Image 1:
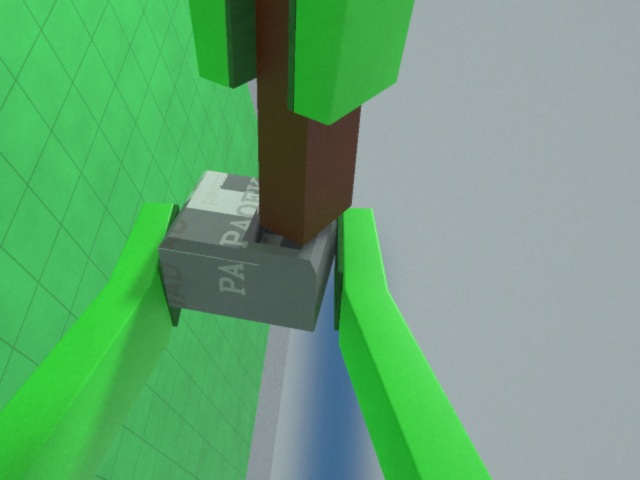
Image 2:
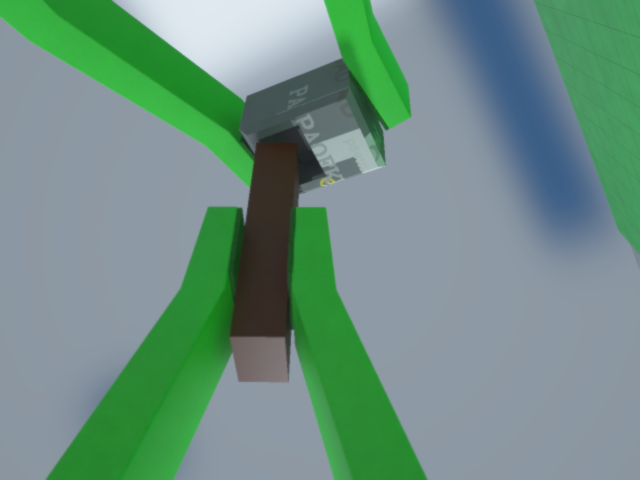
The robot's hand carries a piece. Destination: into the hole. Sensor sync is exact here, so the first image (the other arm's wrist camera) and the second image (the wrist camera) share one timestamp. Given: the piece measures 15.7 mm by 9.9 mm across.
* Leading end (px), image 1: (306, 215)
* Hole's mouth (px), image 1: (283, 216)
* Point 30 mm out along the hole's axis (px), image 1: (282, 67)
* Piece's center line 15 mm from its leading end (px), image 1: (309, 144)
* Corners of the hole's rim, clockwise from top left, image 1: (266, 186), (320, 194), (301, 250), (242, 240)
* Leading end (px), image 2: (278, 167)
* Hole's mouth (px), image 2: (293, 158)
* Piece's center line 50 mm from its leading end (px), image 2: (263, 332)
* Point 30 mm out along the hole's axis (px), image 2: (283, 241)
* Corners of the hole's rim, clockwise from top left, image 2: (258, 139), (298, 124), (326, 176), (288, 189)
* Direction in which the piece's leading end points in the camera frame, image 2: [0.01, -0.73, 0.69]
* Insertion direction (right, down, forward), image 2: [0.04, -0.69, 0.72]
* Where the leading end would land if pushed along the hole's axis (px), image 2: (278, 165)
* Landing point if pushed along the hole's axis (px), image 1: (306, 217)
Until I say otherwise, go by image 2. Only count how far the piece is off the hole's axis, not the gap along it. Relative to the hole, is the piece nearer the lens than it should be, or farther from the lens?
Farther
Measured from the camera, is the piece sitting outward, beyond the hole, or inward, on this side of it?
Outward
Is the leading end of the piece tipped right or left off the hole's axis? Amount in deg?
Left, 1.7°
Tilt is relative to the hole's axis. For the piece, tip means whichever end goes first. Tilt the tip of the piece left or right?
Right
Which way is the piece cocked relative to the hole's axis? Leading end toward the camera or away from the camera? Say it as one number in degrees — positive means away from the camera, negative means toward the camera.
-2.7
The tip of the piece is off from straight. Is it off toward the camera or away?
toward
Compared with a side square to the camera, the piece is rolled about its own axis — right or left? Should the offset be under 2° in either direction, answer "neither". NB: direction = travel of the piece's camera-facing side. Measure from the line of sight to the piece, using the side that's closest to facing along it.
Left
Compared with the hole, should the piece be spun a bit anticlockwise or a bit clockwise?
anticlockwise
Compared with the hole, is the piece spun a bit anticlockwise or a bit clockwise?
clockwise
